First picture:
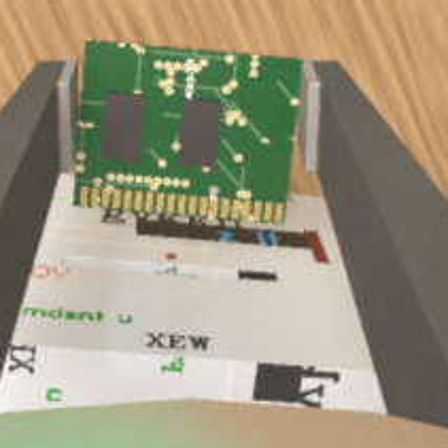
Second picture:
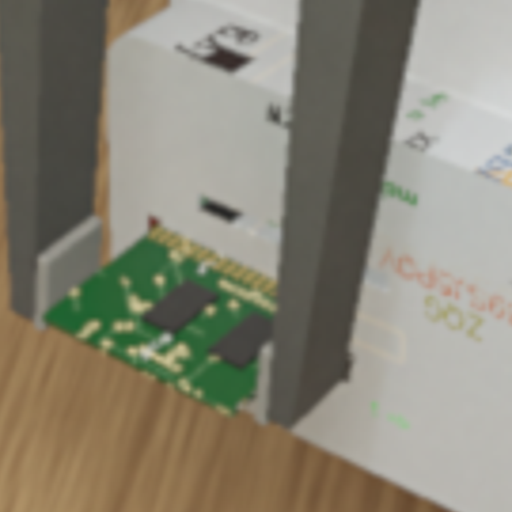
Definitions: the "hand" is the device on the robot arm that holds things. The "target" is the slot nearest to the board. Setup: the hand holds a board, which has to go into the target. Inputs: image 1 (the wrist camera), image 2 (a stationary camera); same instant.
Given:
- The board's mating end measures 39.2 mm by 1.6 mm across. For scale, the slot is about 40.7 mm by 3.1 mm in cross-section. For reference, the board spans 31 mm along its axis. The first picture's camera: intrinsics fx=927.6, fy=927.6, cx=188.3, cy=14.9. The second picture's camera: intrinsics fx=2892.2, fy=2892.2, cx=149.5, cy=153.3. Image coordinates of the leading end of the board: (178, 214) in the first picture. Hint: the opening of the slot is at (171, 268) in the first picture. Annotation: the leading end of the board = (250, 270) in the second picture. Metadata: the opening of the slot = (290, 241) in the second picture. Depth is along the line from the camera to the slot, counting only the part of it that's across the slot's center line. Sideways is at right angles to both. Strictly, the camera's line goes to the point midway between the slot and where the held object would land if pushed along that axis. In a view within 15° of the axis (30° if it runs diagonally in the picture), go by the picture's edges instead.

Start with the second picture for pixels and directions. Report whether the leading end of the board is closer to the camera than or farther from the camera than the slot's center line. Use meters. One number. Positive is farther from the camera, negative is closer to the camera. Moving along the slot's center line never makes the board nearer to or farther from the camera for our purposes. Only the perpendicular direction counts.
0.000
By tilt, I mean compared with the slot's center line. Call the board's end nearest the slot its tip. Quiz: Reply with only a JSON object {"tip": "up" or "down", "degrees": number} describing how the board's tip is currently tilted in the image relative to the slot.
{"tip": "up", "degrees": 3}
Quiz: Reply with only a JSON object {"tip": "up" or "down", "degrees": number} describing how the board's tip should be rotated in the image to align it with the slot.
{"tip": "down", "degrees": 3}
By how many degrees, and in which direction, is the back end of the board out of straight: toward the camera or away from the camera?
2°, away from the camera
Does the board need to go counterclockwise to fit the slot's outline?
Yes
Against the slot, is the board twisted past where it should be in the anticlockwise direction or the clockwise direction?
clockwise
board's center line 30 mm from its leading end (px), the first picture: (193, 56)
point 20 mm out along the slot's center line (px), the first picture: (183, 169)
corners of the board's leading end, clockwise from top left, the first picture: (73, 203), (282, 221), (283, 224), (72, 206)
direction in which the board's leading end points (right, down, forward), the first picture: [-0.09, 0.98, 0.16]
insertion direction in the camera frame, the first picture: [-0.11, 0.97, 0.22]
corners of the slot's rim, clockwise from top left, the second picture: (197, 193), (388, 276), (387, 291), (197, 208)
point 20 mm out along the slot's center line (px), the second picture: (217, 293)
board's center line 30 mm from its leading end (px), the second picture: (138, 362)
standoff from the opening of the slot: 0.011 m
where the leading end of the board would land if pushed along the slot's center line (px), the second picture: (290, 241)
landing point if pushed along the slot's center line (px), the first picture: (172, 268)
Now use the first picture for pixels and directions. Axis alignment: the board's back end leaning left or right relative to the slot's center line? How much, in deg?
left, 1°
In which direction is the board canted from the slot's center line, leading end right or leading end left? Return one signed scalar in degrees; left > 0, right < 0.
-1
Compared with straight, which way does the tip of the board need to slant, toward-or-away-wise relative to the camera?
Away from the camera
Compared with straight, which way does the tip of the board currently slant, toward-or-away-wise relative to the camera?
Toward the camera
